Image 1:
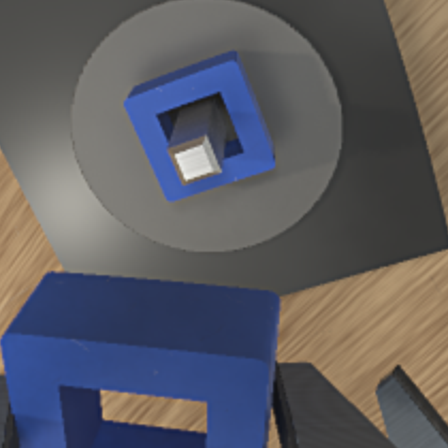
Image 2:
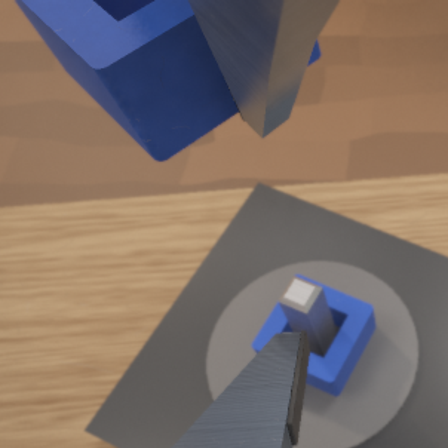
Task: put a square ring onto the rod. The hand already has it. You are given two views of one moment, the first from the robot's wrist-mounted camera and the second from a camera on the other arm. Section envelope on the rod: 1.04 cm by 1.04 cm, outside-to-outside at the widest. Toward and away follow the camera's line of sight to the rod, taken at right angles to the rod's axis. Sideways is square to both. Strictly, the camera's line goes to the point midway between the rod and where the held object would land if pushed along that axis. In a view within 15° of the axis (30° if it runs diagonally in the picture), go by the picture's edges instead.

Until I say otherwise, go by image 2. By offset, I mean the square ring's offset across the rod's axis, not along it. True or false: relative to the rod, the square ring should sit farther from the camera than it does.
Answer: True
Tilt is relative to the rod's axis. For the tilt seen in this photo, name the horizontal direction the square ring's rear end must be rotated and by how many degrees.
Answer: Right, 3°
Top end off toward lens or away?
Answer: away
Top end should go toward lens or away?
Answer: toward
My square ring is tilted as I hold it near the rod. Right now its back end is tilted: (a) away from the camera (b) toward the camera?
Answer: a
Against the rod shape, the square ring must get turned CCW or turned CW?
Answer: CCW
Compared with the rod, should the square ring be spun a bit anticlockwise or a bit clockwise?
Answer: anticlockwise
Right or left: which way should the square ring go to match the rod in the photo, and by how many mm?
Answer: Right, 2.4 mm
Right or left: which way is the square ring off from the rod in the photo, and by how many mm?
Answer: Left, 2.4 mm
